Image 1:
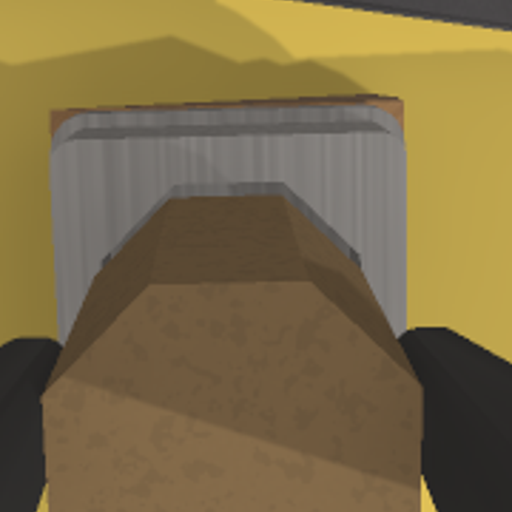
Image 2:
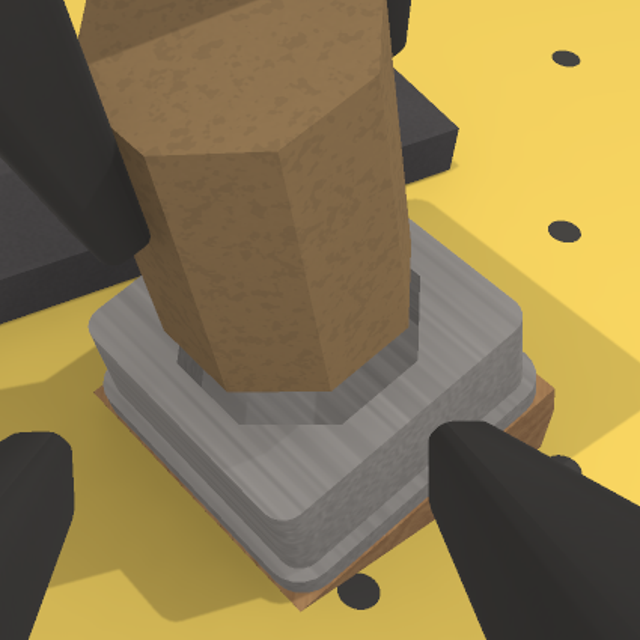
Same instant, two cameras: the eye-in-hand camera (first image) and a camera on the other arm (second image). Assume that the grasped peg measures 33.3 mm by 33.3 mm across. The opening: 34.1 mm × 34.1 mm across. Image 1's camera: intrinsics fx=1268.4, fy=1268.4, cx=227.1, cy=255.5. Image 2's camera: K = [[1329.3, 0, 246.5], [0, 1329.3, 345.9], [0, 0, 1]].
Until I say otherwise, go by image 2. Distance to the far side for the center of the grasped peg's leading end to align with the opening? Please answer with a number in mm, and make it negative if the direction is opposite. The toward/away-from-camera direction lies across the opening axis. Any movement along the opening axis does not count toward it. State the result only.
0.2
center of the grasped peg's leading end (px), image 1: (229, 327)
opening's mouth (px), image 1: (231, 310)
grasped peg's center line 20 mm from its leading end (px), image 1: (230, 373)
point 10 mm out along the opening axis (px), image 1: (232, 329)
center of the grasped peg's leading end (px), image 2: (287, 286)
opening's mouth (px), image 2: (298, 319)
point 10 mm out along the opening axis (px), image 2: (288, 279)
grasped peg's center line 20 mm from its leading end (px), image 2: (265, 195)
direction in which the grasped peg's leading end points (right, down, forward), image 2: [0.16, 0.53, 0.83]
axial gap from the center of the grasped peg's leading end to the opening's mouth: 8.7 mm
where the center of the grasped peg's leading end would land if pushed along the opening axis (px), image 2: (296, 321)
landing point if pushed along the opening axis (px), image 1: (228, 310)
